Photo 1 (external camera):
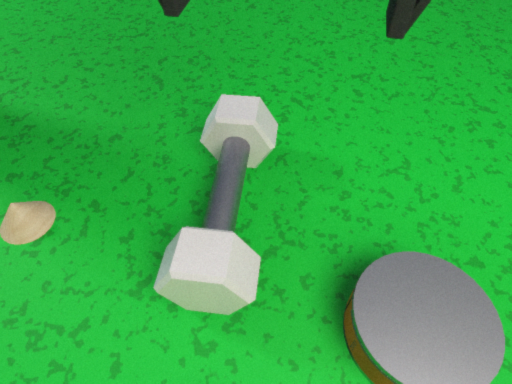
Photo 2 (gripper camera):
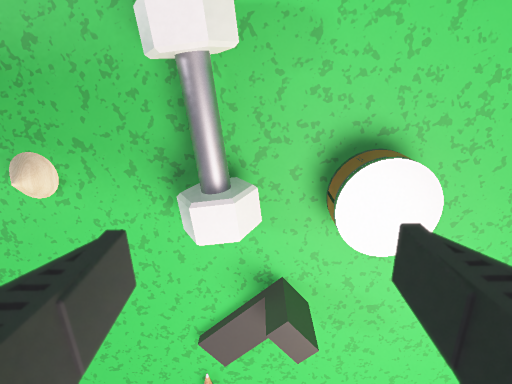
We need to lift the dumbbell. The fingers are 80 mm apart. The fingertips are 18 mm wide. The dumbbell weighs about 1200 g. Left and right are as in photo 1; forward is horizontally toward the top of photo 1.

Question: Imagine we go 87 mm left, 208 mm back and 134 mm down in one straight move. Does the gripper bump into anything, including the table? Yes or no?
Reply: No
